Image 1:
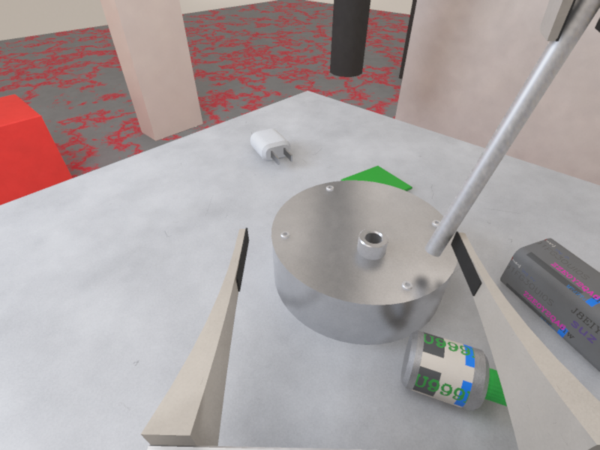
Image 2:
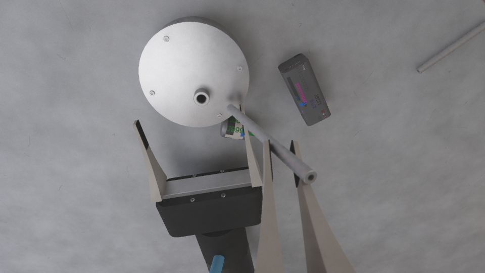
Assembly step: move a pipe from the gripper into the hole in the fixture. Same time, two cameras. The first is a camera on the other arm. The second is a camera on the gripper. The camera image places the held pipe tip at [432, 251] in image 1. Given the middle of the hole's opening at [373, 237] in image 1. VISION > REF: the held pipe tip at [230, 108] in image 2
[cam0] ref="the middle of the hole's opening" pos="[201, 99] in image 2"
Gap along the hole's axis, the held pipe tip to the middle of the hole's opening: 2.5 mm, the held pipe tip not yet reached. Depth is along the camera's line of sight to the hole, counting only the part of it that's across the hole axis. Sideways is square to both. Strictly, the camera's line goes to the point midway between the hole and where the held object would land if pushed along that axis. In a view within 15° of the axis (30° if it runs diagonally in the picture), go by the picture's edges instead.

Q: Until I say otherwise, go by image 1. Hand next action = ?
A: Swing the pipe's rear end 12° to the left and 14° nearer to the camera, pivoting on its tip. Shift the pipe 28.6 mm to the left and 2.1 mm further from the camera. Then slide it straight in.
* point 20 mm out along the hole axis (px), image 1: [379, 205]
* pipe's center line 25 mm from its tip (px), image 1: [459, 207]
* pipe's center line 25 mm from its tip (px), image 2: [239, 115]
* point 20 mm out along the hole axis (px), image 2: [200, 108]
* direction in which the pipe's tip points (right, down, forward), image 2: [-0.34, -0.36, 0.87]
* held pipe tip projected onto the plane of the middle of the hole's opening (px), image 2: [230, 106]
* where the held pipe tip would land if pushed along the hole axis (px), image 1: [431, 255]
